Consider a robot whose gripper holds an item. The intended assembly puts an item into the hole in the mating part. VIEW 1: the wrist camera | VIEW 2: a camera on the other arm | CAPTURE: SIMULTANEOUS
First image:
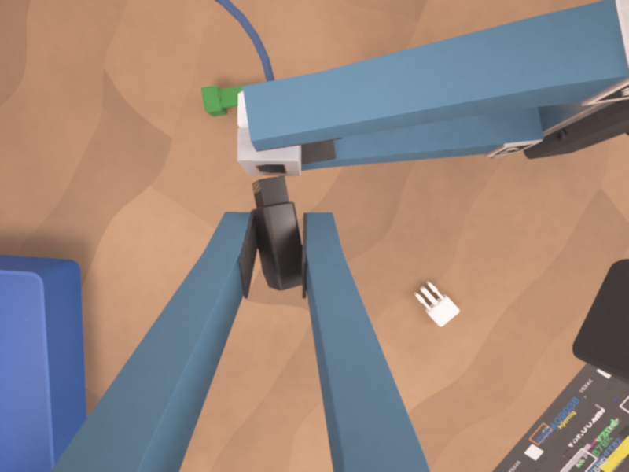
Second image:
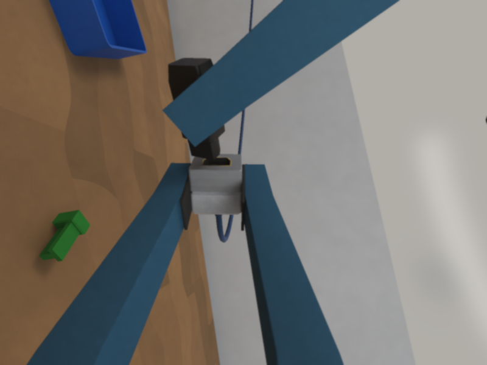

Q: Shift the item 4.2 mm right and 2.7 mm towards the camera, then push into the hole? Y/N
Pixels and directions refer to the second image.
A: No. Tilt the item's back end 7 degrees right and 10 degrees away from the camera, pivoting on its tip. Twist it 27 degrees counterclockwise, as seen from its back end. Then make that move, and push it straight in.
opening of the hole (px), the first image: [271, 169]
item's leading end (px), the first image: [266, 179]
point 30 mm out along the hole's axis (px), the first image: [270, 252]
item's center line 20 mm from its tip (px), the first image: [276, 232]
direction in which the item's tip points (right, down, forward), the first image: [-0.18, -0.98, -0.07]
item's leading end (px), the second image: [207, 153]
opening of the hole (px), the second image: [217, 161]
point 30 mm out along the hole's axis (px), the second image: [215, 94]
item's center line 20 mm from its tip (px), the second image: [199, 112]
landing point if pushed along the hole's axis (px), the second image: [208, 159]
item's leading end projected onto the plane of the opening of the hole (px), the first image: [267, 171]
